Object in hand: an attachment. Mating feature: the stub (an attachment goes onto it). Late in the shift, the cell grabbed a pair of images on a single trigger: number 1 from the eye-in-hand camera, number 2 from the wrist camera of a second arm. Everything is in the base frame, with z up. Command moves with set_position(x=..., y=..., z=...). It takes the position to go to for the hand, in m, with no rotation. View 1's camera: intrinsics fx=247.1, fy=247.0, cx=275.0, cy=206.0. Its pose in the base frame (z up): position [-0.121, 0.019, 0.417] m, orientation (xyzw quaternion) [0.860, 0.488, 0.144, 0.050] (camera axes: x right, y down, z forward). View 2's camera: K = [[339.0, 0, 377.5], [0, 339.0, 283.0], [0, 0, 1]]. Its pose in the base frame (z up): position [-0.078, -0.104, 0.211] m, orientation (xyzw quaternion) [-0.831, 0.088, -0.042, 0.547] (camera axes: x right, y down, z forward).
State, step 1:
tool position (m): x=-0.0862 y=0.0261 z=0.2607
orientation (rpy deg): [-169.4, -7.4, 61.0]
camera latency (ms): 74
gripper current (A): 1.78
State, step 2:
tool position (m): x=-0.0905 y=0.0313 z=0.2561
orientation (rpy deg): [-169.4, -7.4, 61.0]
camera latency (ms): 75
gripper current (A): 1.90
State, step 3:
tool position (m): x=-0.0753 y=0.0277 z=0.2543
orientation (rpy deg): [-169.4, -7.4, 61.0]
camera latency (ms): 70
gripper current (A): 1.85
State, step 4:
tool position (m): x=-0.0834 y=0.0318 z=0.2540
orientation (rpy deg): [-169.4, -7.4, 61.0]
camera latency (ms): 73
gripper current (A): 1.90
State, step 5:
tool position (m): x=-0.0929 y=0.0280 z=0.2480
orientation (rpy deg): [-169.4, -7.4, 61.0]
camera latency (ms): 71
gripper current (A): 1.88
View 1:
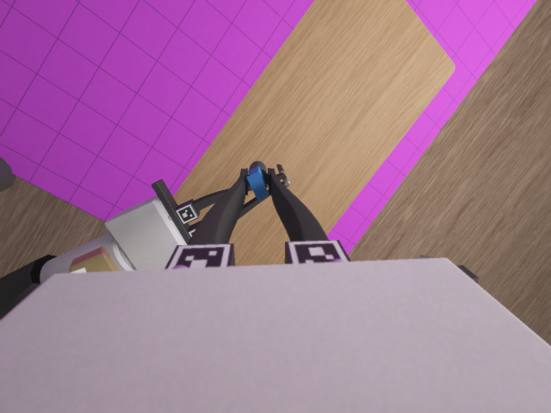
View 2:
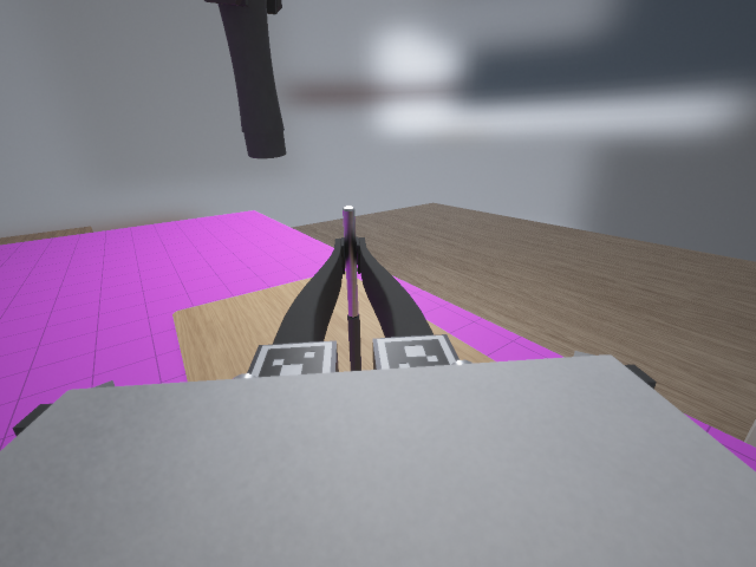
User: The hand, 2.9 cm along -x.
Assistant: set_position(x=-0.1219, y=0.0280, z=0.2480)
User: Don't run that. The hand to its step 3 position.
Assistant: set_position(x=-0.0753, y=0.0277, z=0.2543)
